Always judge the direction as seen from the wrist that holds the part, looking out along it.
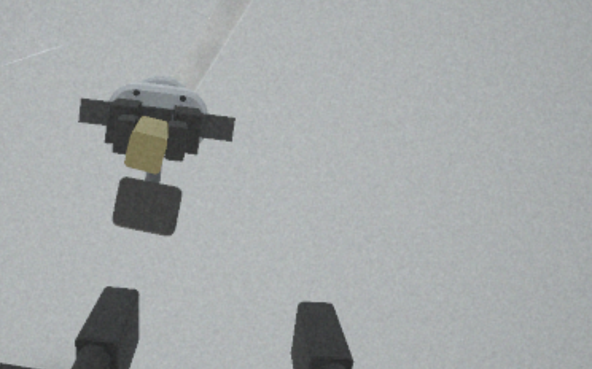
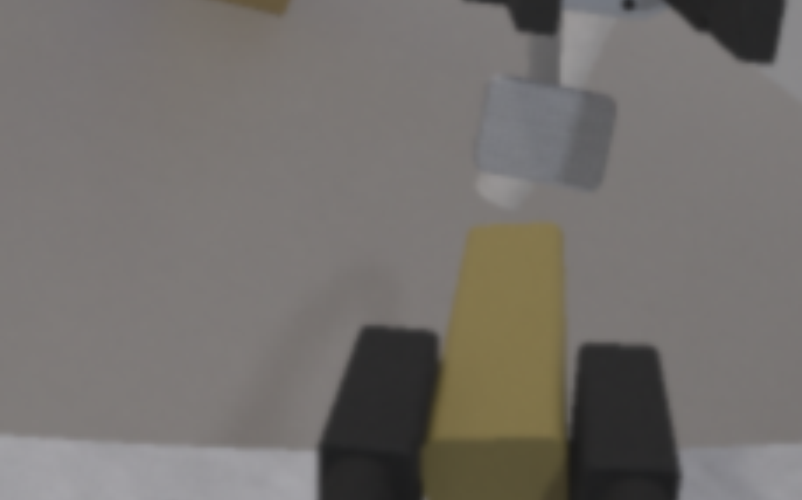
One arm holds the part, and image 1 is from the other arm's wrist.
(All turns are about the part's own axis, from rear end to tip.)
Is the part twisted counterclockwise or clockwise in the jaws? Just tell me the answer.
counterclockwise
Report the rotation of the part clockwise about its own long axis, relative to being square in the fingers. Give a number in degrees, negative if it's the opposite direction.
-7
